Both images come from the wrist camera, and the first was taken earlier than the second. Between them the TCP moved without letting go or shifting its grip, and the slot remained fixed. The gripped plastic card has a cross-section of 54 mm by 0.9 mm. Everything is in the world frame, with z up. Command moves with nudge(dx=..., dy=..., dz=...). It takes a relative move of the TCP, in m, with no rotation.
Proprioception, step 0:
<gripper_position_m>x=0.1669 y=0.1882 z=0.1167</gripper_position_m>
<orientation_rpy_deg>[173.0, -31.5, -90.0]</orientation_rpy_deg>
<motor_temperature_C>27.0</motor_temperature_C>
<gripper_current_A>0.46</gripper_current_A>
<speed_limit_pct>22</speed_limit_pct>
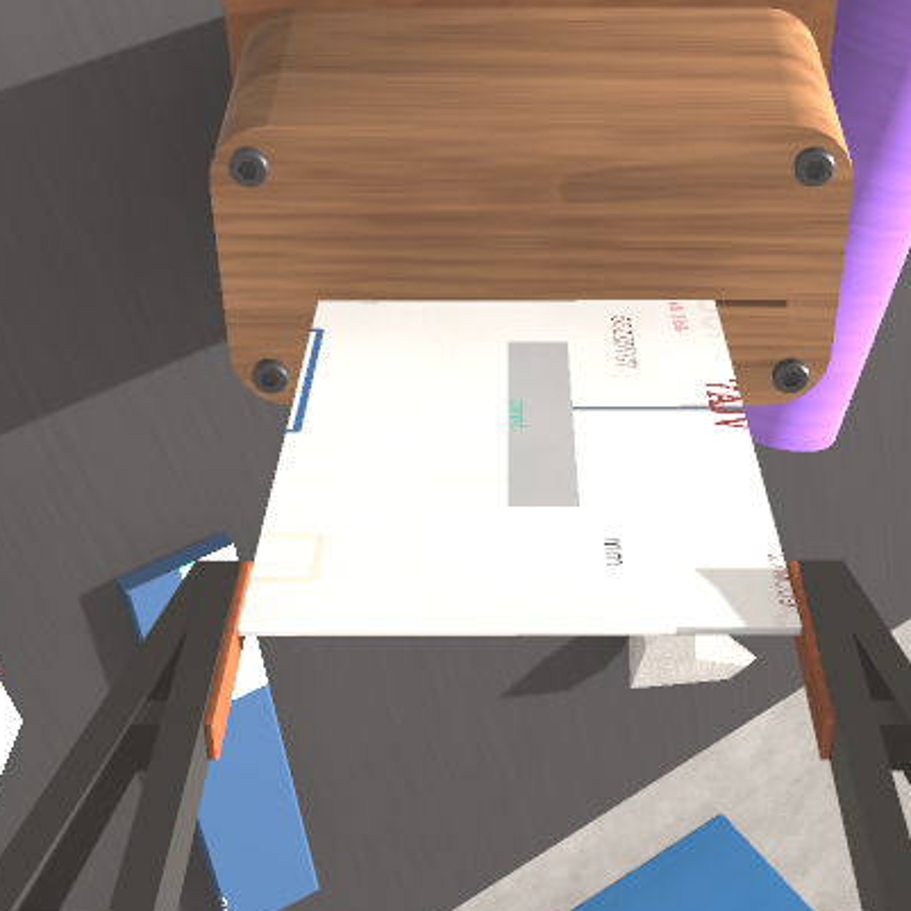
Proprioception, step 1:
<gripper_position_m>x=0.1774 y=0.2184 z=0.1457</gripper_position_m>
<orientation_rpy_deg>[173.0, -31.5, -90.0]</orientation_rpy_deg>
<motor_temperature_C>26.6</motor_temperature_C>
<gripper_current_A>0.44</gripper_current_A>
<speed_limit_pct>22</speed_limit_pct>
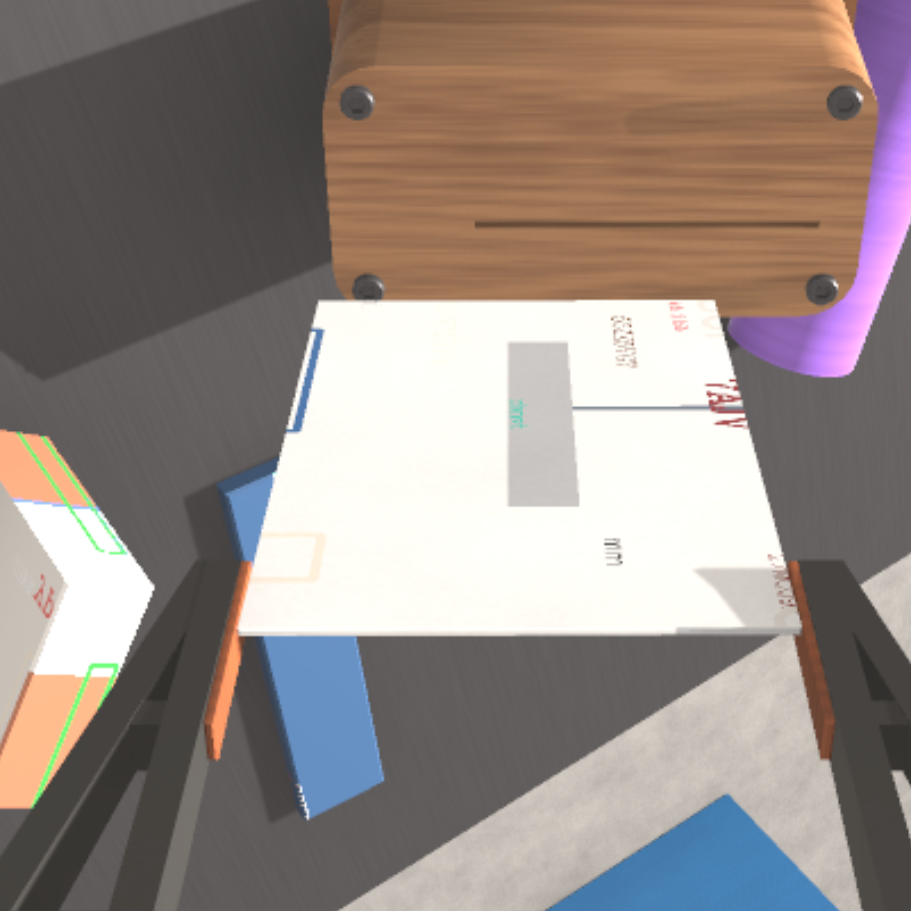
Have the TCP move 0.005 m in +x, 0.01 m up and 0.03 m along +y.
nudge(dx=0.0050, dy=0.0300, dz=0.0100)
